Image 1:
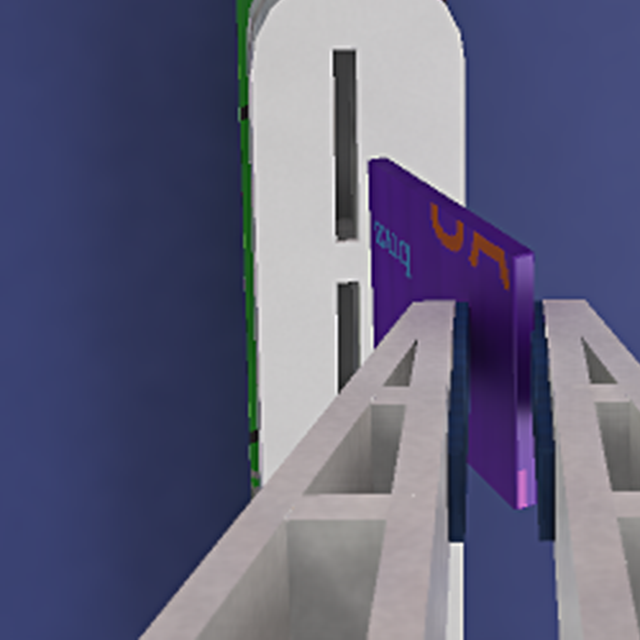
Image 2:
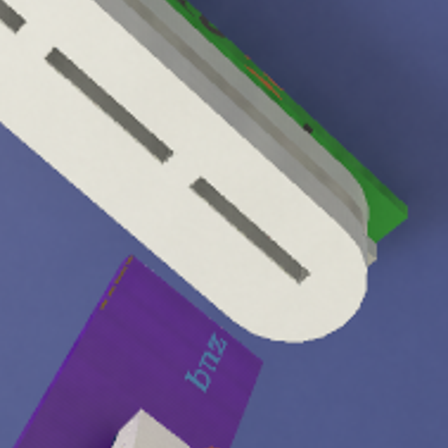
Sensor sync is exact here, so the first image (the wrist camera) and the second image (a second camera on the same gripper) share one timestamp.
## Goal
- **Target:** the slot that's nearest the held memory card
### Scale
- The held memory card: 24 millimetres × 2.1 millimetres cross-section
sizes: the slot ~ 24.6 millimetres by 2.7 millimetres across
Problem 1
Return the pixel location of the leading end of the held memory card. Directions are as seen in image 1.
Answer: (379, 265)
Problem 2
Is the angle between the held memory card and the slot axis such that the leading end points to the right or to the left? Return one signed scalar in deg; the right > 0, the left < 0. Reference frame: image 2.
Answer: 8
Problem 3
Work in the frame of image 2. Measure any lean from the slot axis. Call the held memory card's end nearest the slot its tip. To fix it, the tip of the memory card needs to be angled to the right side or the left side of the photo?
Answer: It needs to be angled to the left side.
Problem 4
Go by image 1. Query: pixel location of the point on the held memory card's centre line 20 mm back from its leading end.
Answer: (463, 333)
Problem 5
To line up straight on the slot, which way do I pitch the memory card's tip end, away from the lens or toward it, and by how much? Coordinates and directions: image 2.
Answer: Away from the lens, 15°
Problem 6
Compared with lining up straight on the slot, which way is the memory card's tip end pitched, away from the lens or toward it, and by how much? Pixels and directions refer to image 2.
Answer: Toward the lens, 15°
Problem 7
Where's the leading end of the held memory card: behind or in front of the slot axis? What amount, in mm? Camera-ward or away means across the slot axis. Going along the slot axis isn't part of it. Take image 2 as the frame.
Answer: 1.8 mm in front
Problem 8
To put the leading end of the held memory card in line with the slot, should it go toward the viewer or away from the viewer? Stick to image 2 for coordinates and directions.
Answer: away
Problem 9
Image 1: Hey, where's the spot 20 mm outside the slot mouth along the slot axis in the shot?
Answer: (362, 198)
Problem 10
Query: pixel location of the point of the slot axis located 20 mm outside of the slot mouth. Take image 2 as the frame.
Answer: (234, 302)
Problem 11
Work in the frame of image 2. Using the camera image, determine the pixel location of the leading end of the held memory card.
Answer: (194, 310)
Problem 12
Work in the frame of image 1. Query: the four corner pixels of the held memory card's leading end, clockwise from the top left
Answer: (366, 159), (385, 156), (391, 367), (373, 371)
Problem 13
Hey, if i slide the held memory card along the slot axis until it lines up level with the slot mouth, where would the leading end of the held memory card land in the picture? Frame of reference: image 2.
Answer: (223, 214)
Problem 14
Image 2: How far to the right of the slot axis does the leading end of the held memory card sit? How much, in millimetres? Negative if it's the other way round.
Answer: -5.1
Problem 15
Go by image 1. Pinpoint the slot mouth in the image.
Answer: (345, 146)
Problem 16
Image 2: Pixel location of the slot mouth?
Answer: (251, 231)
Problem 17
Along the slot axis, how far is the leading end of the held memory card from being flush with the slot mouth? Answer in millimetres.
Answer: 26.7 mm
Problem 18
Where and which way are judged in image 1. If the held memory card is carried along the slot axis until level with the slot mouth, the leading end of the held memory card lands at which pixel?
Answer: (354, 186)
